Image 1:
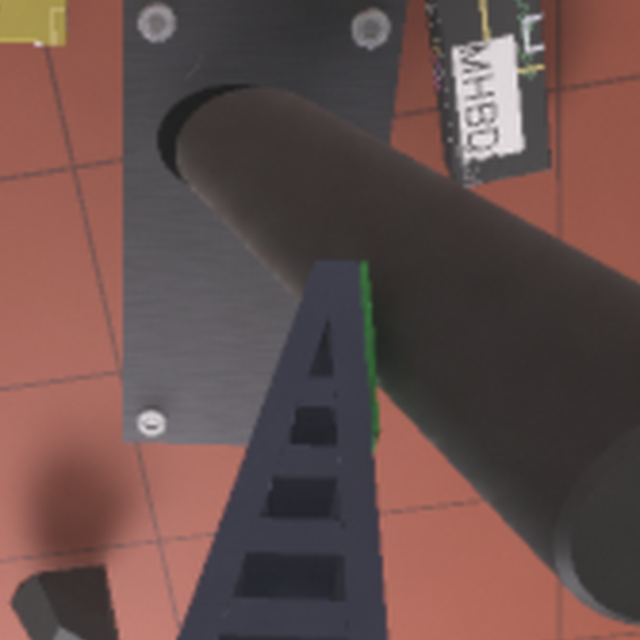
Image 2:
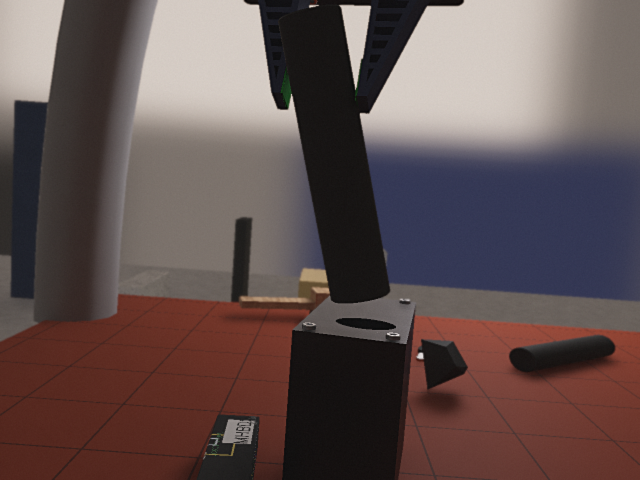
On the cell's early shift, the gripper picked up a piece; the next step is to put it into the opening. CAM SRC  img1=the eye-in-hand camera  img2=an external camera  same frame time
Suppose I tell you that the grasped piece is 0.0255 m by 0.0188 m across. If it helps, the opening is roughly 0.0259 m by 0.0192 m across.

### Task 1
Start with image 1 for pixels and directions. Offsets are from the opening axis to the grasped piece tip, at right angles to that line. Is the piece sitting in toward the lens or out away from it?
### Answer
in
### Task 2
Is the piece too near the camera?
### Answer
Yes
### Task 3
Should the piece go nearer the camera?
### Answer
No
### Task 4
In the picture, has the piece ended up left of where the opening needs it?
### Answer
No
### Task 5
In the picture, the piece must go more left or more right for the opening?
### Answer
More left
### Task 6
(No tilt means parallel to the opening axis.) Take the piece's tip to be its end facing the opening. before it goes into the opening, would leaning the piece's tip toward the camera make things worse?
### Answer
no
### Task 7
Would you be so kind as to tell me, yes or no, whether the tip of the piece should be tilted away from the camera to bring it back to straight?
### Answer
No
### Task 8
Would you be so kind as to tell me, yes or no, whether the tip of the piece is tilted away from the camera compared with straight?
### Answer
Yes
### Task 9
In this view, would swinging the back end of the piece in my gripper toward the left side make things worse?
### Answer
No
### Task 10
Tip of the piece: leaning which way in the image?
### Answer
Left
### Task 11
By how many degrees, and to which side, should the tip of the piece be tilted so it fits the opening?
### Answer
14° to the right
